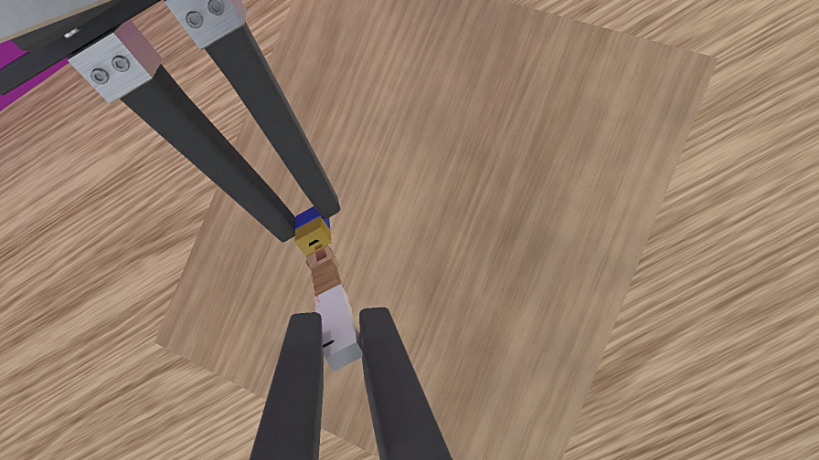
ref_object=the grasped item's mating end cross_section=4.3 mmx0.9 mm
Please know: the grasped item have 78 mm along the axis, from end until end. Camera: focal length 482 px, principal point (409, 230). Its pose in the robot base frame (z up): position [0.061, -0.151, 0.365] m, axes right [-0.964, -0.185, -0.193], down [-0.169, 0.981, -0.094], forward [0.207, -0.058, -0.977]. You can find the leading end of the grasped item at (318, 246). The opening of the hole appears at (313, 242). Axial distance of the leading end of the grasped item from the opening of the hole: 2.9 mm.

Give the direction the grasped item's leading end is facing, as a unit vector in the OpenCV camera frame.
[-0.26, -0.35, 0.90]
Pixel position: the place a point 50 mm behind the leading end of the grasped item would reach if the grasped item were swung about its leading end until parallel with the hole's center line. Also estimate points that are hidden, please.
(322, 325)
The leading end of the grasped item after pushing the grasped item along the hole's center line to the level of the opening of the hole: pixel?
(318, 242)
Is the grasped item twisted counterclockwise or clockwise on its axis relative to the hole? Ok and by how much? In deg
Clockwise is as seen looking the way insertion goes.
Clockwise, 6°
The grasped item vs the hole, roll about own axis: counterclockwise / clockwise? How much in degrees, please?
Clockwise, 6°
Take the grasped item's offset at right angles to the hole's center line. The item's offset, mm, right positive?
2.0 mm
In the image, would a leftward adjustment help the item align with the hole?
Yes
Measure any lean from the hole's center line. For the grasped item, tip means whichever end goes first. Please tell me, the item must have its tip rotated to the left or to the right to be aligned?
To the right.
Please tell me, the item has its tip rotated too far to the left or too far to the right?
Too far to the left.
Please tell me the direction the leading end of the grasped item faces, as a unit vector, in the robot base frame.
[0.50, -0.35, -0.79]
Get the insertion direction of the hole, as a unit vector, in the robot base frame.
[0.44, -0.49, -0.75]
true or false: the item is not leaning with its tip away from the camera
false
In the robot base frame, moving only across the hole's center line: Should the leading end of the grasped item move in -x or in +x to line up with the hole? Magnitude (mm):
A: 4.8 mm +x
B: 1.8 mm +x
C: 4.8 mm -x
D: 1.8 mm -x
B
